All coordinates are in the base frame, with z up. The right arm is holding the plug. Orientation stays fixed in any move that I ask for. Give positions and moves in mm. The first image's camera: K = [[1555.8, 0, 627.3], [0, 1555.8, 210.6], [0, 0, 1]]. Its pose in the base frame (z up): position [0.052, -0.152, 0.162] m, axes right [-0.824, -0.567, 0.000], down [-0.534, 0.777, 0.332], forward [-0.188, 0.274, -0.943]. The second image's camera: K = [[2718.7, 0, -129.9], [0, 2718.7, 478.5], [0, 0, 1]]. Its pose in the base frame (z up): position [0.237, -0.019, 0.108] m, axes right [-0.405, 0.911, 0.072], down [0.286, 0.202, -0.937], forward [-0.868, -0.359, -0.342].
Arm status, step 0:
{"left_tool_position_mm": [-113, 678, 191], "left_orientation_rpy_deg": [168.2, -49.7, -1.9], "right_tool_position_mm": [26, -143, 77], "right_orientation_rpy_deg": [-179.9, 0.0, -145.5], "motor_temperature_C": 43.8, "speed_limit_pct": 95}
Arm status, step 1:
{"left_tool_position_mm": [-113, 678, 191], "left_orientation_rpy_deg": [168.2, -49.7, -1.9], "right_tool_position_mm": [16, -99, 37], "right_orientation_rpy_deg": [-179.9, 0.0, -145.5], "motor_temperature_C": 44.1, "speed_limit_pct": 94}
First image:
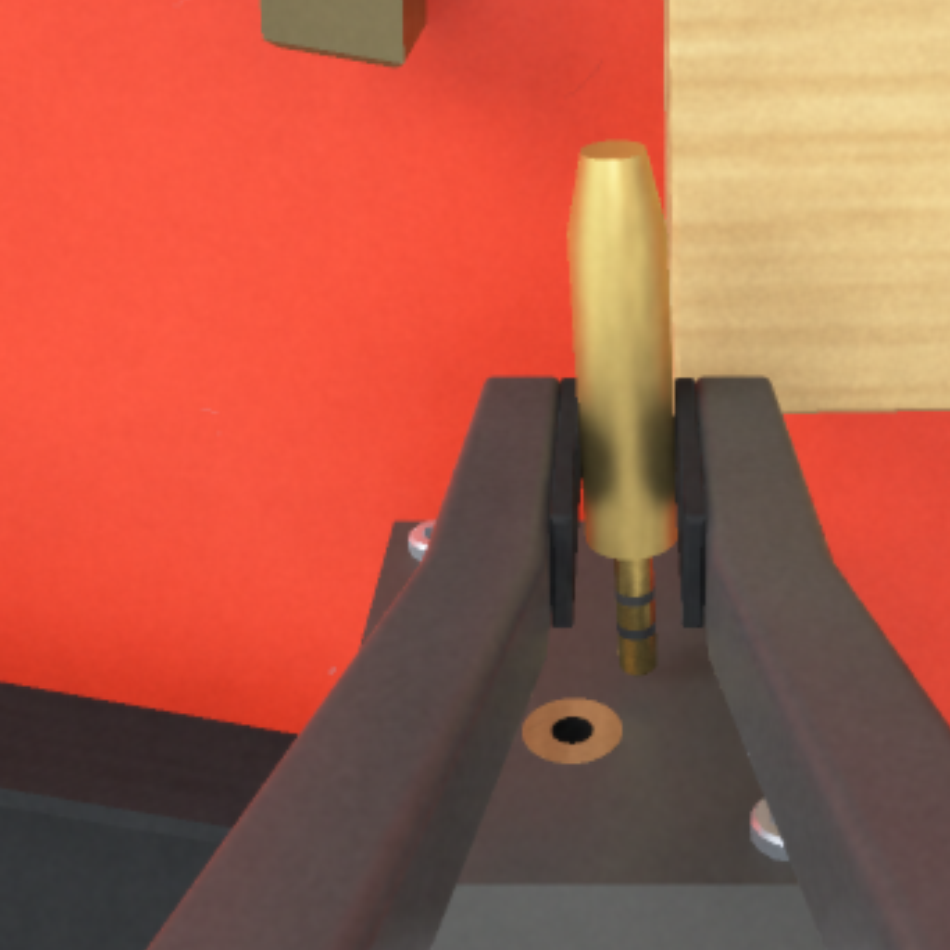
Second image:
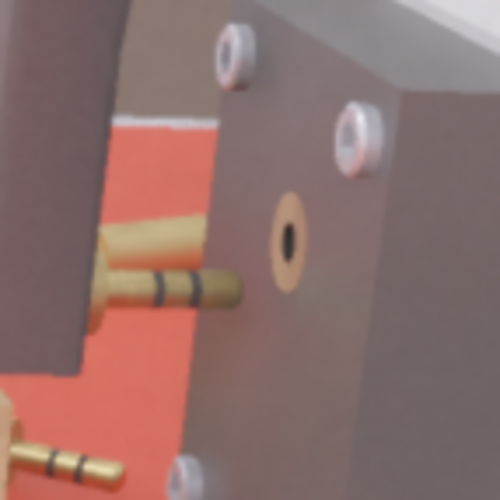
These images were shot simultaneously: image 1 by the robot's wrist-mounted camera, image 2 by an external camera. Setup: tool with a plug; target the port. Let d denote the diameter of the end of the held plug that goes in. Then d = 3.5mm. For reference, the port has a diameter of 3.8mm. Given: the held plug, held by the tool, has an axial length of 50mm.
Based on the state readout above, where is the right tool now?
[16, -99, 37]

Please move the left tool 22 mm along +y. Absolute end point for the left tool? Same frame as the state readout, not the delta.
[-113, 700, 191]
